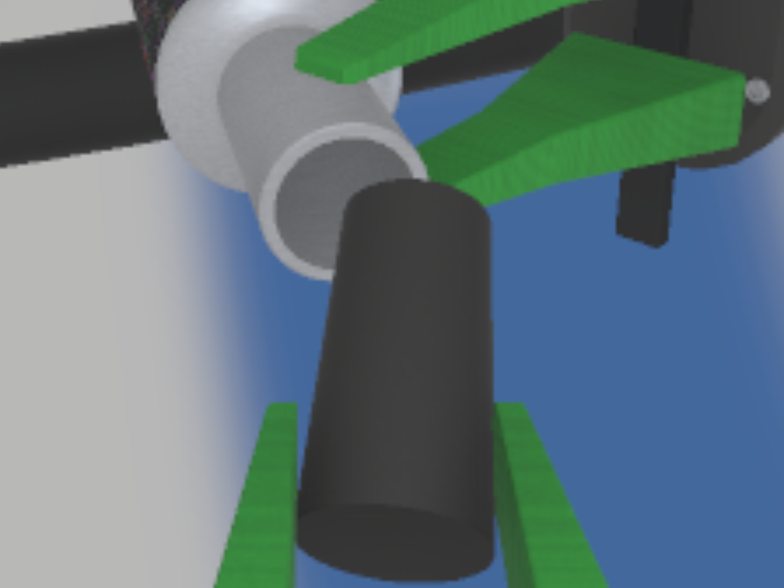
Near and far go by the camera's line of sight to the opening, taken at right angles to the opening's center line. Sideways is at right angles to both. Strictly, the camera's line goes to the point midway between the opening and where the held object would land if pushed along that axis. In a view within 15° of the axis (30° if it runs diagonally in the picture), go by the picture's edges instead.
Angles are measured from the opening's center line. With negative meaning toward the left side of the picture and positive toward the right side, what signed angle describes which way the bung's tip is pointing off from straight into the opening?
+29°

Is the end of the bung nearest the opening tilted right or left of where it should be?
right

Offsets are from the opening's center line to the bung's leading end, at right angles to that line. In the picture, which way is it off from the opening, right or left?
right

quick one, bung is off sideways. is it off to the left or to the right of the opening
to the right

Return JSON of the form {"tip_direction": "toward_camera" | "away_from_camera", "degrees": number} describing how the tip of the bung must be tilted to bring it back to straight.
{"tip_direction": "away_from_camera", "degrees": 18}

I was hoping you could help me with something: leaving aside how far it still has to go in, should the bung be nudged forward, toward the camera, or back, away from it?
back
